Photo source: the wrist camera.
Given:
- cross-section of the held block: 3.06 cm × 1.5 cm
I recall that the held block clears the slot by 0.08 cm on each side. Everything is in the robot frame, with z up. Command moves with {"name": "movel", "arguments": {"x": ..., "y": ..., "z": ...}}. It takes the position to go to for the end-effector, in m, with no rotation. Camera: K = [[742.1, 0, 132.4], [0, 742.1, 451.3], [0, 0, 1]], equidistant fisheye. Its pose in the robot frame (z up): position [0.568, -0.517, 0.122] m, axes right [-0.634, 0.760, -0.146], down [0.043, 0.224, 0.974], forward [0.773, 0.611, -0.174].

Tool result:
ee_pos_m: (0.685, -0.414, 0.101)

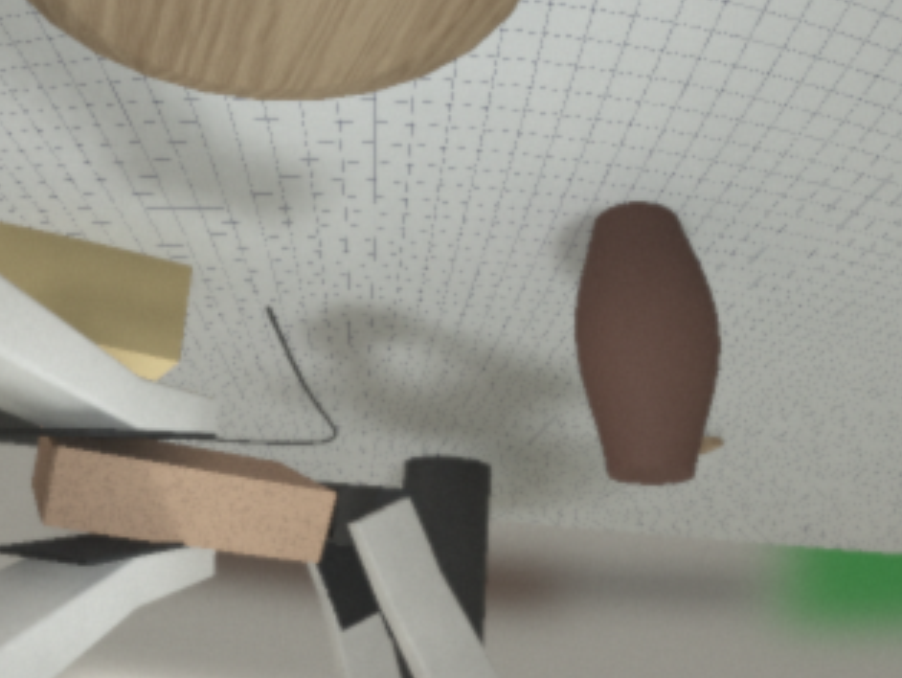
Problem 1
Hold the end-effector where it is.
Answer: {"name": "movel", "arguments": {"x": 0.685, "y": -0.414, "z": 0.101}}
